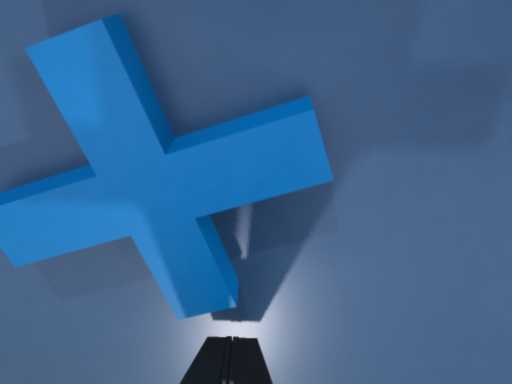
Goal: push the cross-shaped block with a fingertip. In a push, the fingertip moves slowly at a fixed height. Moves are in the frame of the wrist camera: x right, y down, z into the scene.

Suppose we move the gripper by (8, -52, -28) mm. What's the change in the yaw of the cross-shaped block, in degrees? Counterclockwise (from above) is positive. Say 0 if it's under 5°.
34

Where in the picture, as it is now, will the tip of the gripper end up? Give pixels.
(255, 195)

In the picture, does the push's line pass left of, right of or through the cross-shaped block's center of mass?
Right of it

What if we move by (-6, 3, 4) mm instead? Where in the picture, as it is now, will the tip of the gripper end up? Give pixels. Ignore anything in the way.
(217, 350)
